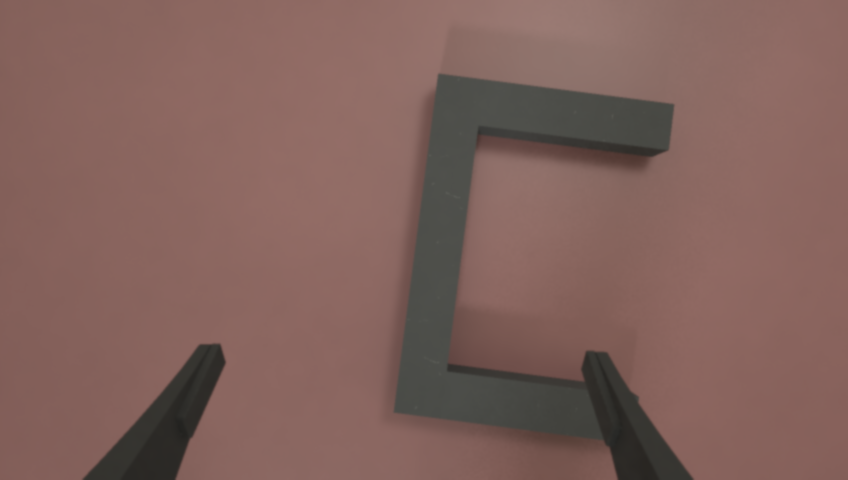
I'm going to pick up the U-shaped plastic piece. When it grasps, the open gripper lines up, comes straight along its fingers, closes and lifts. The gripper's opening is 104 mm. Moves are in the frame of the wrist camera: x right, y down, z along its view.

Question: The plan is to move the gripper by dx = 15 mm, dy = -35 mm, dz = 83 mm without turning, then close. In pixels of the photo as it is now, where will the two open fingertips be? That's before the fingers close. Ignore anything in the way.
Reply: (329, 235) and (557, 239)

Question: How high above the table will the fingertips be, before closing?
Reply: 9 mm

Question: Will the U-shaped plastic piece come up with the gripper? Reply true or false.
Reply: true
